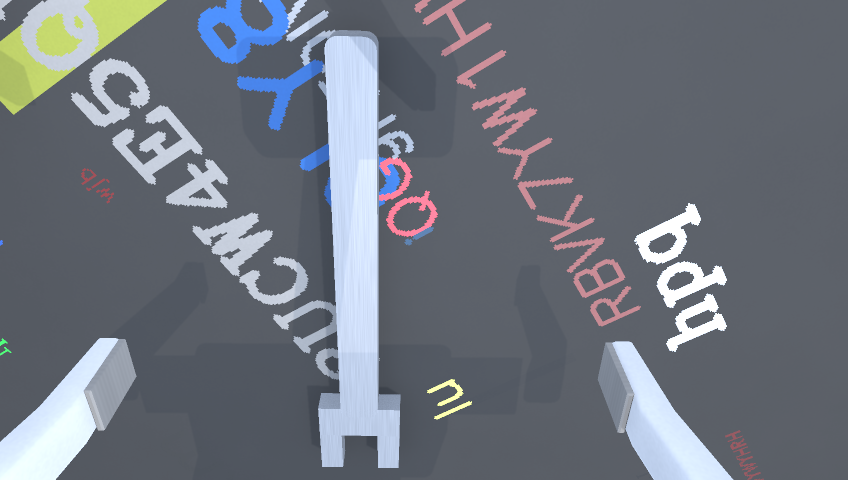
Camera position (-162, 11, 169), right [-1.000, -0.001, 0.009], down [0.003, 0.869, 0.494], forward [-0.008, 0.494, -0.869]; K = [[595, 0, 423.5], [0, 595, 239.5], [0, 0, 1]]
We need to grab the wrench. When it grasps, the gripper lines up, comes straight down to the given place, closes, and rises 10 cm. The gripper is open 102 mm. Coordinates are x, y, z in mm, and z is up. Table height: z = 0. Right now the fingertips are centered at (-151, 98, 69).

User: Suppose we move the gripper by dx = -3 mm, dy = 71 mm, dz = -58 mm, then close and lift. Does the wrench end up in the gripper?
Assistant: No.
